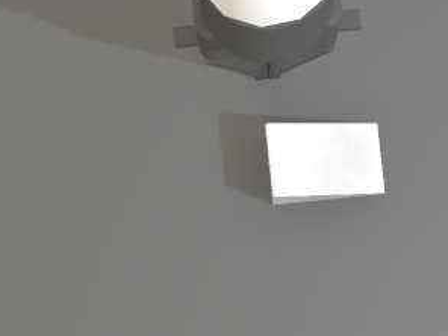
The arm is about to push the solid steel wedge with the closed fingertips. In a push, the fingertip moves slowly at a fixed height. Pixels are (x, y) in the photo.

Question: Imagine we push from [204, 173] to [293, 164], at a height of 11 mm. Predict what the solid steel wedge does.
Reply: It slides along with almost no turn.
